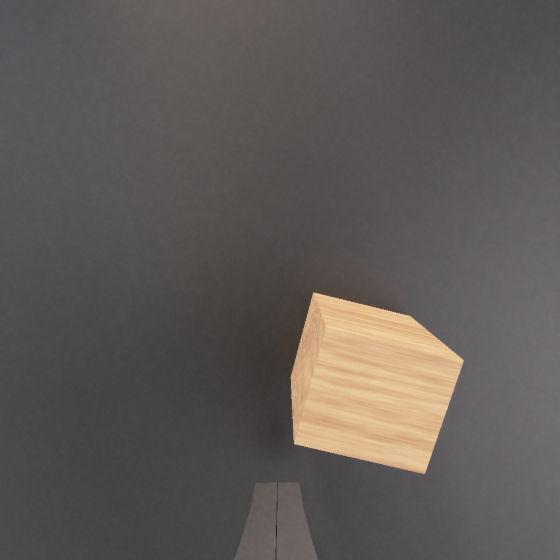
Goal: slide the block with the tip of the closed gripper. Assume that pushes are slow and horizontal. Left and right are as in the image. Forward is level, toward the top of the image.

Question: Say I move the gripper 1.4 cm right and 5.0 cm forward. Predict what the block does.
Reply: It slides, and turns clockwise by about 30° (seen from above).
